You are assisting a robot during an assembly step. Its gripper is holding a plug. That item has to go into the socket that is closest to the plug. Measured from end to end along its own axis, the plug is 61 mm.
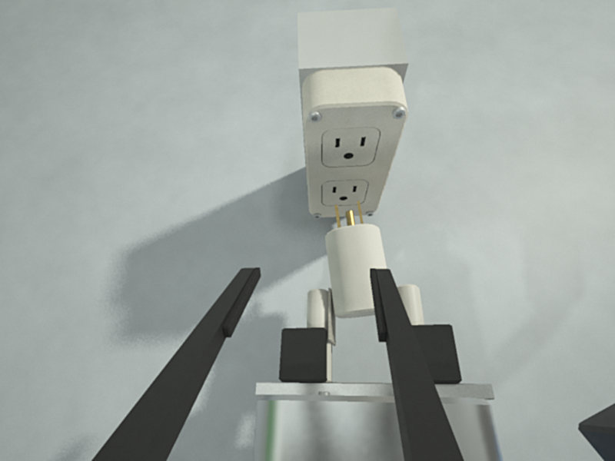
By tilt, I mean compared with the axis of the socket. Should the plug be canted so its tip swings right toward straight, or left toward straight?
Right

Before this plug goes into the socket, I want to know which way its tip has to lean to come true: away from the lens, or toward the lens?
Away from the lens

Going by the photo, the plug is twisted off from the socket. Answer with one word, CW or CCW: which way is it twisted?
CCW

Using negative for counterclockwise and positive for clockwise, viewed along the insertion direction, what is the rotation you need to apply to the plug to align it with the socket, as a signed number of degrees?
+10°

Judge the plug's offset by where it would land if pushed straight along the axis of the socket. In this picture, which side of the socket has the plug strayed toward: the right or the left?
It has strayed toward the right.

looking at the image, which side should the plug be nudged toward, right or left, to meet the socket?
left

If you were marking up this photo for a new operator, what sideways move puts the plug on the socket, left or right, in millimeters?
Left, 1.8 mm

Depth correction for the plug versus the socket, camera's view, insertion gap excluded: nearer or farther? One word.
farther
